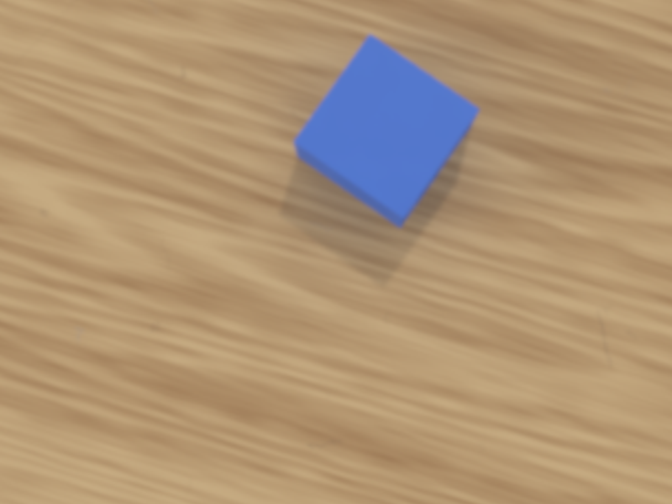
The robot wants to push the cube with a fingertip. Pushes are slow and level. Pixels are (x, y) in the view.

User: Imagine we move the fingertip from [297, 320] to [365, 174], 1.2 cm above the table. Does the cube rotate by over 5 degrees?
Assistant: No
